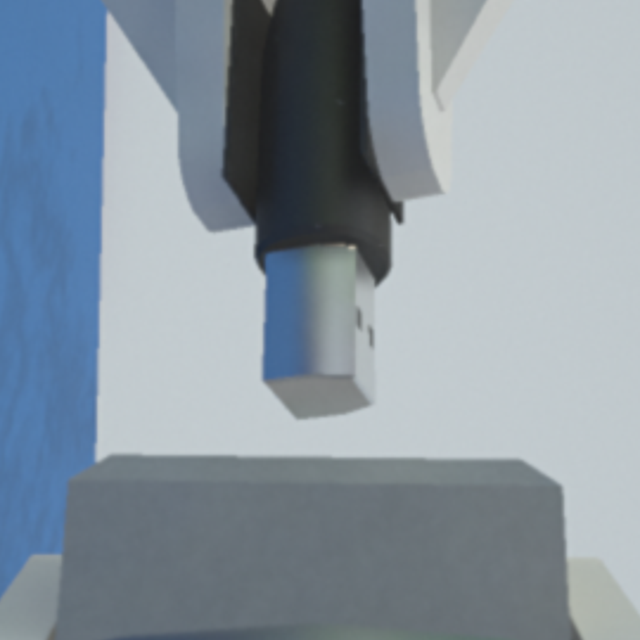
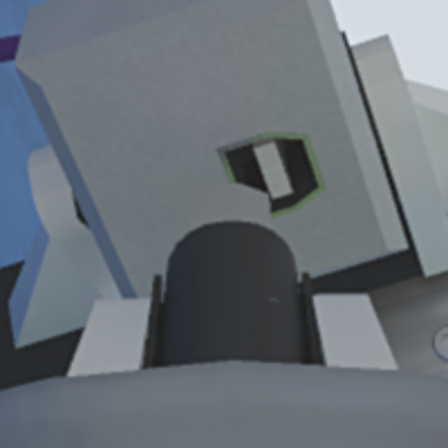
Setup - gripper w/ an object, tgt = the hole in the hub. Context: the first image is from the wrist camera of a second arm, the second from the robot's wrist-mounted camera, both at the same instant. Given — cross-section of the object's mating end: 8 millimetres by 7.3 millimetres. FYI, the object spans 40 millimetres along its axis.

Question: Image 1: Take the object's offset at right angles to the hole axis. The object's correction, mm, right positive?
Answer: 5 mm

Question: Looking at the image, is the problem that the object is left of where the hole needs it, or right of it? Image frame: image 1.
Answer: It's left of it.

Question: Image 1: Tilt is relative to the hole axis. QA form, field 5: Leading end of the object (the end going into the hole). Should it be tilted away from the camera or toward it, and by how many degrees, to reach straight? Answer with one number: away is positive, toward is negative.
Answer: 8°

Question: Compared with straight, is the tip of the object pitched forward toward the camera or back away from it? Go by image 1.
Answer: The tip is pitched forward toward the camera.

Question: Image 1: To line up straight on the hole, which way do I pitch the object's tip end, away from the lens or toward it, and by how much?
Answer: Away from the lens, 8°

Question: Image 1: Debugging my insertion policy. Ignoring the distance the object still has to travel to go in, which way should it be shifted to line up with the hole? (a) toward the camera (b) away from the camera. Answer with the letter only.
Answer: a
